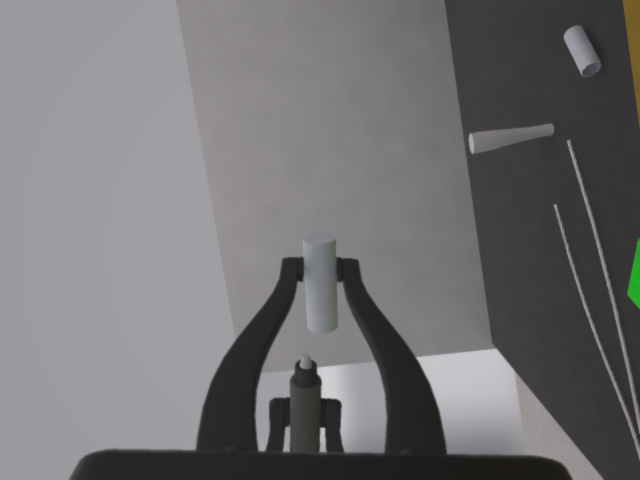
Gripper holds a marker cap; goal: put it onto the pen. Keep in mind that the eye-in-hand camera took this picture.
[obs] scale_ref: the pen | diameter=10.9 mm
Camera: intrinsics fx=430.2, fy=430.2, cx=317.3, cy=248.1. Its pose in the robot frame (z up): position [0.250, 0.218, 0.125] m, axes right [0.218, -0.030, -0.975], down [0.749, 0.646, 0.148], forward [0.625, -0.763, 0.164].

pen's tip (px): (306, 355)
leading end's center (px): (322, 326)
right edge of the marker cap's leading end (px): (338, 325)
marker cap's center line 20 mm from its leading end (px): (321, 285)
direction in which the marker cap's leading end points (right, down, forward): [0.04, 0.94, 0.35]
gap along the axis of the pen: 11 mm
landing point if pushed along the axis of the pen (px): (322, 347)
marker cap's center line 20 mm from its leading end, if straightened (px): (324, 285)
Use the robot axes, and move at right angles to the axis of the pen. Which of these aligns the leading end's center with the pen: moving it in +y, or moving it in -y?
+y
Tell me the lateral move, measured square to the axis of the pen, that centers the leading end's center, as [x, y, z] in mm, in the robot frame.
[-3.8, 6.4, 6.2]
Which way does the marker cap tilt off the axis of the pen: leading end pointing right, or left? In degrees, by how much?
4 degrees right
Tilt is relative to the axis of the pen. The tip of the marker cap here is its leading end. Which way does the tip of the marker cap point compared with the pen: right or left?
Right
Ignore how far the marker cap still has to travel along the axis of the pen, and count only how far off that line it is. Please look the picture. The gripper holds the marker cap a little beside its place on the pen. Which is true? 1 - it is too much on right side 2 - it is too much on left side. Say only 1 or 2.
1
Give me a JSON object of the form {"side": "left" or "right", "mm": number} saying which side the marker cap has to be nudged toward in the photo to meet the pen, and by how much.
{"side": "left", "mm": 7}
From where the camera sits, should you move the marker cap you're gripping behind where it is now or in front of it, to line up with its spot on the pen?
In front
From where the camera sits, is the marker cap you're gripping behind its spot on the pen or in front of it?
Behind
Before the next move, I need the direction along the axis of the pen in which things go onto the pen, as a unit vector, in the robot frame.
[0.92, 0.34, 0.22]
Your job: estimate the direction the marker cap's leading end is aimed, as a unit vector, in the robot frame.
[0.93, 0.34, 0.16]
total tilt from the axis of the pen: 4 degrees
